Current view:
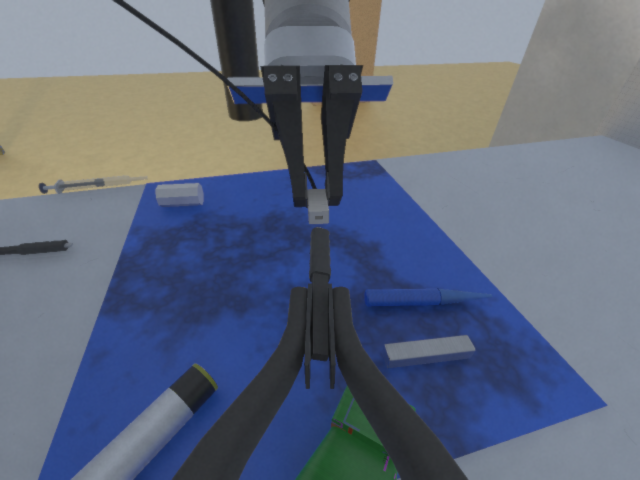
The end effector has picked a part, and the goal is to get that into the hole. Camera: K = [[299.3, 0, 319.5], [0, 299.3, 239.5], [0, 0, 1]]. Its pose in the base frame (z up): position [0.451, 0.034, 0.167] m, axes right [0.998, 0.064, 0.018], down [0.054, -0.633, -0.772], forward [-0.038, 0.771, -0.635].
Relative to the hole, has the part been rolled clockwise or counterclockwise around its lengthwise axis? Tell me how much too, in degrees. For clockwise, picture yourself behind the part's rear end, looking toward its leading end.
Unclear from this view: probably between 28 deg clockwise and 12 deg counterclockwise. A closer look or another angle would help.
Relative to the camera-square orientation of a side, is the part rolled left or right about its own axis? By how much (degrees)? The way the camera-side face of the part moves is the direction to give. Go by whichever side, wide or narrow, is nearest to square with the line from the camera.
Hard to tell from this view: probably between 4 deg right and 44 deg right. I'd look again from closer, or from another side.
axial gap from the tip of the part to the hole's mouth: 8.5 mm
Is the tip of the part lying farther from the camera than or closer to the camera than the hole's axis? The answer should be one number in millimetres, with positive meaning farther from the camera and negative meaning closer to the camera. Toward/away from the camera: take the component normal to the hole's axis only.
+1.2
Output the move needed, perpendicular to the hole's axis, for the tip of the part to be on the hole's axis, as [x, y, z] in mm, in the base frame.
[0.0, 0.0, 1.3]
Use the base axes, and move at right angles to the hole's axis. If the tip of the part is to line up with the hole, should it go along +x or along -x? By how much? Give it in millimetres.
0.0 mm
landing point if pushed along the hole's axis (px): (318, 219)
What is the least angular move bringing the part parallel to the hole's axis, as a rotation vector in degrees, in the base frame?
[3, 0, 4]
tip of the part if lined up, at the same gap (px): (320, 226)
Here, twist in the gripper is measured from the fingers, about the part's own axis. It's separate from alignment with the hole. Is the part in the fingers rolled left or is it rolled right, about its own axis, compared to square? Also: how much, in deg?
Can't tell exactly from this view: probably between 1 deg left and 39 deg right. A closer look or another angle would help.
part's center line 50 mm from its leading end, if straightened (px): (329, 305)
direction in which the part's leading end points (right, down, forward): [0.00, -0.58, 0.81]
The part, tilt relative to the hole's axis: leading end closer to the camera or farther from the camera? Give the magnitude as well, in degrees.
farther, 3 deg
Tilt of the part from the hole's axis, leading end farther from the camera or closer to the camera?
farther
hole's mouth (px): (318, 217)
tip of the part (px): (319, 228)
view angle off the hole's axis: 34 deg
